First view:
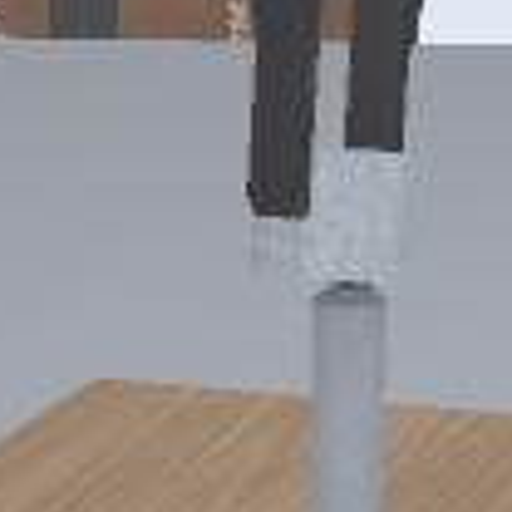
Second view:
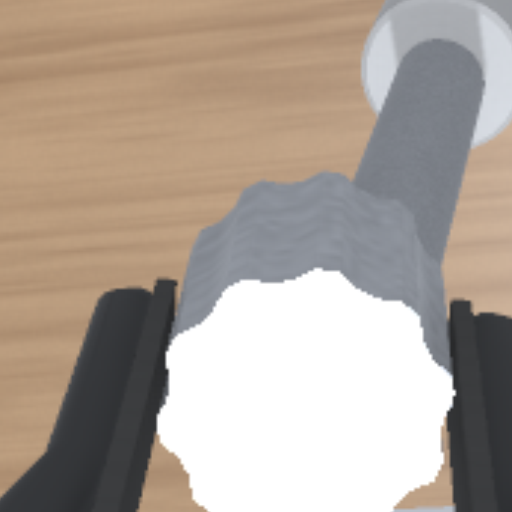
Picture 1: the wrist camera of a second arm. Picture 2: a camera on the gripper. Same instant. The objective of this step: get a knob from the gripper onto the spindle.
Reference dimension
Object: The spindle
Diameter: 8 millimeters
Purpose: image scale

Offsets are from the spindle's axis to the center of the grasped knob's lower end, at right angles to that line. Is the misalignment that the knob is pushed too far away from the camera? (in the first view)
No
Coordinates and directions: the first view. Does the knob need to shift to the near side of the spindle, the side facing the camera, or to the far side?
far
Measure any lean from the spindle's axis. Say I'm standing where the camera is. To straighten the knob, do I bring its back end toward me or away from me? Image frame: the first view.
Toward
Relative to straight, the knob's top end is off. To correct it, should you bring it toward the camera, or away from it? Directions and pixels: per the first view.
toward
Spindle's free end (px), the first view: (350, 285)
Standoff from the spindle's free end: 0.001 m
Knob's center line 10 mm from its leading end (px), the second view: (307, 374)
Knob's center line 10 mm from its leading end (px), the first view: (333, 184)
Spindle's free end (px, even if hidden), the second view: (369, 304)
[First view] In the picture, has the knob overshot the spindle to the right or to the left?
It has overshot to the left.
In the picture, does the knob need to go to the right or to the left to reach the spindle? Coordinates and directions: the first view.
It needs to go to the right.
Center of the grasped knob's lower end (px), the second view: (313, 294)
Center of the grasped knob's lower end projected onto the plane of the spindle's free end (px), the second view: (317, 283)
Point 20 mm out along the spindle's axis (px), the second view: (310, 487)
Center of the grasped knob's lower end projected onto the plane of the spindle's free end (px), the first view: (327, 290)
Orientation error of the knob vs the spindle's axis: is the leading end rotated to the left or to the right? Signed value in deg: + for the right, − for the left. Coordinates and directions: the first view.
-2
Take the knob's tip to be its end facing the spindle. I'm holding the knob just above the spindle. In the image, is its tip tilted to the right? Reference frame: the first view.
No
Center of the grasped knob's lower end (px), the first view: (327, 276)
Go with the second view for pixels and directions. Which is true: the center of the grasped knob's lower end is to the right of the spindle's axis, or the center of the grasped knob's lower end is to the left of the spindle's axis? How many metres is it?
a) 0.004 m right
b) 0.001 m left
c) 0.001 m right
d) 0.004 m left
d
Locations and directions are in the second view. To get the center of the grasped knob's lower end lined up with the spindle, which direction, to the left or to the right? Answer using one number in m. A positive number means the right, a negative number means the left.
0.004
